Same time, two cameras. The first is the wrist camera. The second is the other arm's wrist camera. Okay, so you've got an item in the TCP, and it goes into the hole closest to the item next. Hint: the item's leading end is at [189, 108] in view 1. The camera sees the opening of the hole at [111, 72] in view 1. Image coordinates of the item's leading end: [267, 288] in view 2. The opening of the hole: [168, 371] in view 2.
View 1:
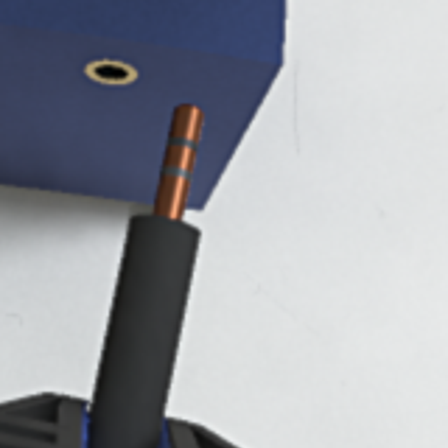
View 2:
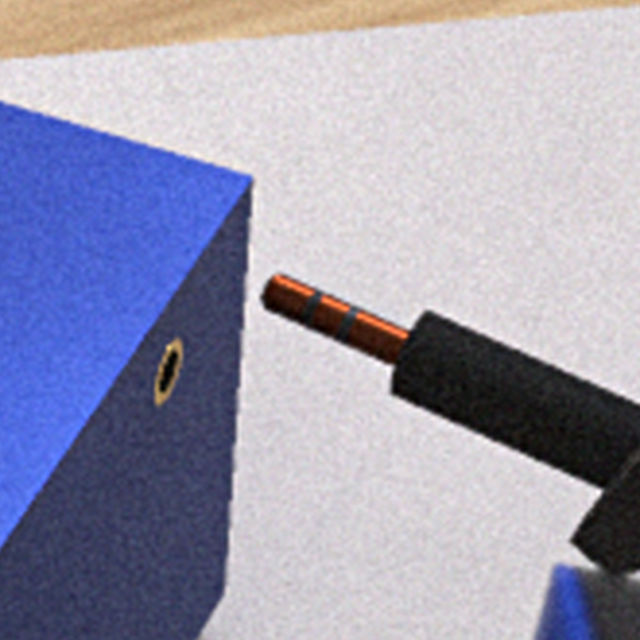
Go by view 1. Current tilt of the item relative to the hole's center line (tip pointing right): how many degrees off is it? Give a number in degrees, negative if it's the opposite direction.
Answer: +6
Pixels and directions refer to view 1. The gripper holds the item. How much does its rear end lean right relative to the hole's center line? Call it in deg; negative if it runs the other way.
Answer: -6
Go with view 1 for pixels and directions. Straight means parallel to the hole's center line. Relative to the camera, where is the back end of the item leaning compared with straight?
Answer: Away from the camera
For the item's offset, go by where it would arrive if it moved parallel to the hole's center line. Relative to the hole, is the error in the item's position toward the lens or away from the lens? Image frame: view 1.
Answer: Toward the lens
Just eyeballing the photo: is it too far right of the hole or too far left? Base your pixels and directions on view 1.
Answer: It's too far right.
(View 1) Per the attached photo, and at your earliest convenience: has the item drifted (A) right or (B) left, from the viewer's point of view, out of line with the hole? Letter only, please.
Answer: A
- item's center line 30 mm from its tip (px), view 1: [135, 369]
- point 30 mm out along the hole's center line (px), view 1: [81, 320]
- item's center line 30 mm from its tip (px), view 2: [578, 428]
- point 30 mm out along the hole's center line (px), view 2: [494, 473]
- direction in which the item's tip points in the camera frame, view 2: [-0.88, -0.42, 0.23]
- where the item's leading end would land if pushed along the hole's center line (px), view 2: [210, 271]
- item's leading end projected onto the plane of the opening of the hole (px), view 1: [193, 66]
